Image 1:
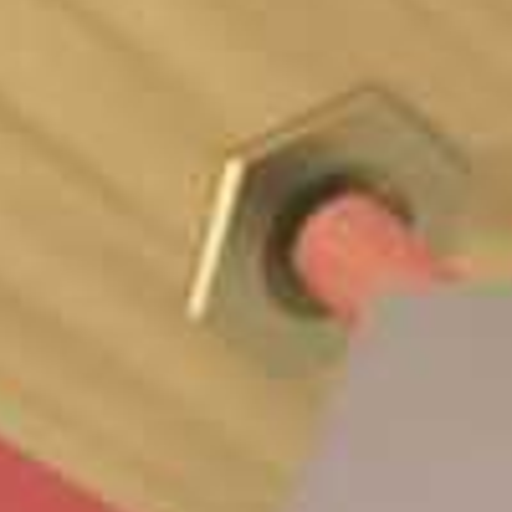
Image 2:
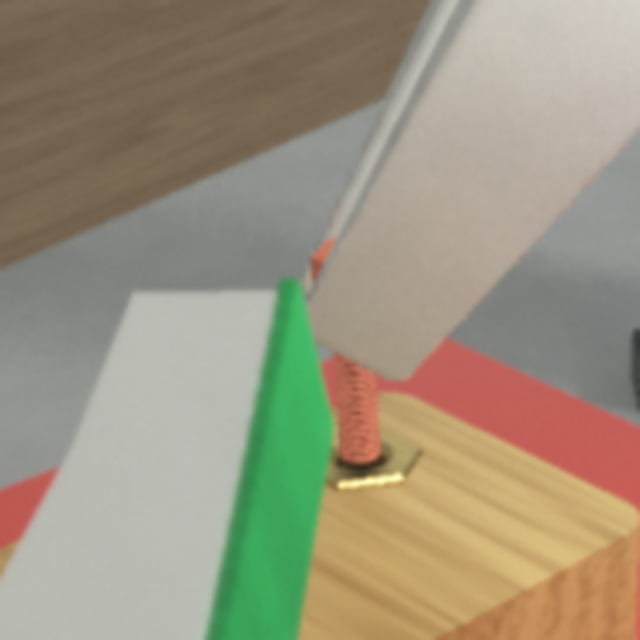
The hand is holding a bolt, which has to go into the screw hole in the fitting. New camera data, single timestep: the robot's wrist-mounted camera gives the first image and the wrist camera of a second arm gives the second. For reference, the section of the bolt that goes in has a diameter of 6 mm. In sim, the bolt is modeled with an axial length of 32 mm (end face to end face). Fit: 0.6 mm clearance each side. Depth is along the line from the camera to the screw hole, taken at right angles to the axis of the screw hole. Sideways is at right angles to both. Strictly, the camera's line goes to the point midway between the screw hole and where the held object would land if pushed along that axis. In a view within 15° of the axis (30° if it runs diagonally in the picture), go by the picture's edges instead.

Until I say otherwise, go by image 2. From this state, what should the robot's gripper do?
It's lined up and straight, so slide it straight in.
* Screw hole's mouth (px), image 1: (338, 242)
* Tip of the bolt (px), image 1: (341, 243)
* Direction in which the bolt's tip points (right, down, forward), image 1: [-0.54, -0.38, 0.75]
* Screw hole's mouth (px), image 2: (360, 454)
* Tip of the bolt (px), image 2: (359, 453)
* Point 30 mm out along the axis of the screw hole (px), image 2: (351, 260)
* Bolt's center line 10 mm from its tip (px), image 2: (357, 391)
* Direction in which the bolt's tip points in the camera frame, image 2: [-0.03, 0.86, 0.50]
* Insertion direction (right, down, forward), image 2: [-0.03, 0.87, 0.50]
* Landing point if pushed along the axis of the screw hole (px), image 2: (360, 454)
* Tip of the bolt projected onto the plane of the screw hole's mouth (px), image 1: (339, 242)
